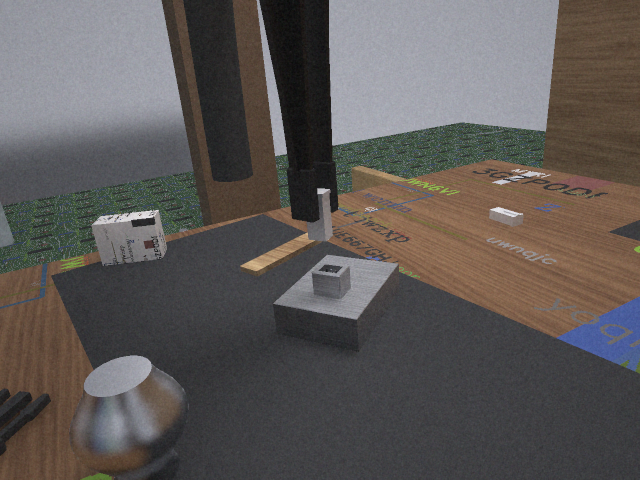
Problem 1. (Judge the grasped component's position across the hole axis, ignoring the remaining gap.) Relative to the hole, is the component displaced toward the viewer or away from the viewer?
Toward the viewer

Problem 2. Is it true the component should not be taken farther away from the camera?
No

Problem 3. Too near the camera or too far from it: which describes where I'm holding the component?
Too near the camera.

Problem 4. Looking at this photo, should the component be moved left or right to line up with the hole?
It should be moved right.

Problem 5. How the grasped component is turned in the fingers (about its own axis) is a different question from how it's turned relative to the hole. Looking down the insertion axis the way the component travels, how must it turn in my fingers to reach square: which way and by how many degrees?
Clockwise, 9 degrees

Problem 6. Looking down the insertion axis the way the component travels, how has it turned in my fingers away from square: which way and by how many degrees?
Counterclockwise, 9 degrees
